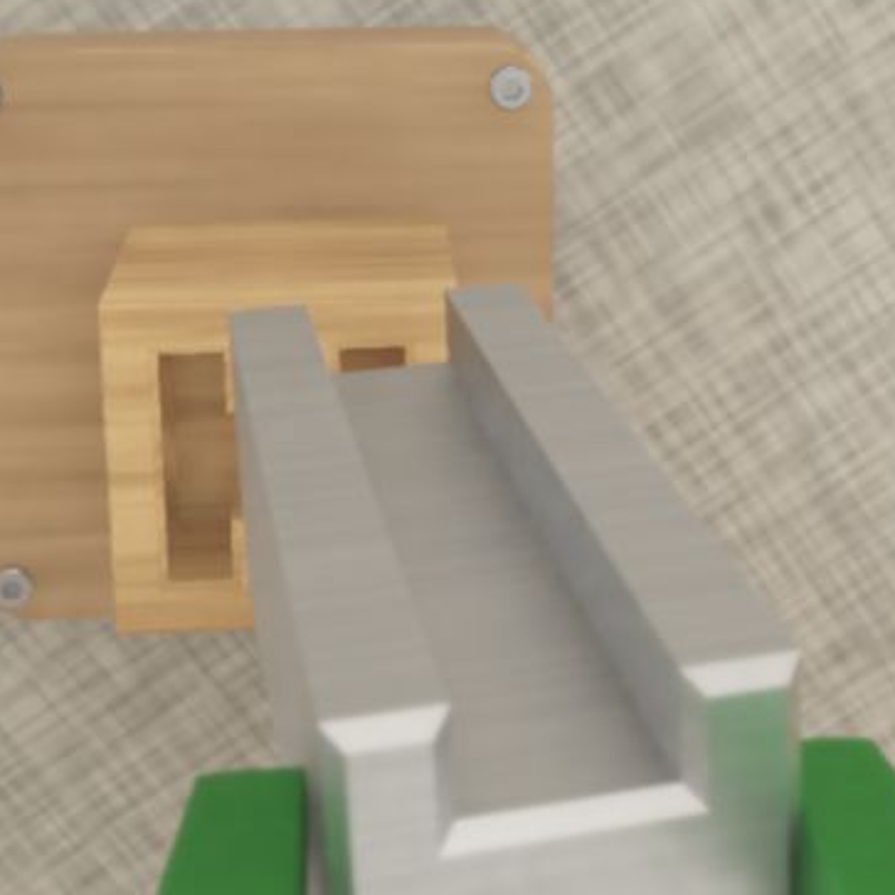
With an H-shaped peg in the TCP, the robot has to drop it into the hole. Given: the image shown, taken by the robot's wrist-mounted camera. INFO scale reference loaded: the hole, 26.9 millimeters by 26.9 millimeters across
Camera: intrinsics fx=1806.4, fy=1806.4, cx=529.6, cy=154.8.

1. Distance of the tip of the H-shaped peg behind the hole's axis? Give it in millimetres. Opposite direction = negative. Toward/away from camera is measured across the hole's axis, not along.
-16.5
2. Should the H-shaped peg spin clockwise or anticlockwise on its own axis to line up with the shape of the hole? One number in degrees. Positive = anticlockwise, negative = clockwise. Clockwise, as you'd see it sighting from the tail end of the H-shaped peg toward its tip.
-2
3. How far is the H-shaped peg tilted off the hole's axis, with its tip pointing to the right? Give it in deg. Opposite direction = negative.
-7
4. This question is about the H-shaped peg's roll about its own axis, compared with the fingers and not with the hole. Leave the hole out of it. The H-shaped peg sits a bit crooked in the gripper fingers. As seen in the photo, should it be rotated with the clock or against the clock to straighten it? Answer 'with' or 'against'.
with
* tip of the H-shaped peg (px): (381, 429)
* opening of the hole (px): (285, 468)
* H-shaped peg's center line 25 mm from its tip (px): (427, 543)
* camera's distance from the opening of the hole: 20.4 cm
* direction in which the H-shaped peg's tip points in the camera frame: [-0.23, -0.22, 0.95]
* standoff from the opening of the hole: 29.8 mm
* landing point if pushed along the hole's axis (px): (375, 327)
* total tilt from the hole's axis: 7°
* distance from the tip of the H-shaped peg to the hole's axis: 19.1 mm
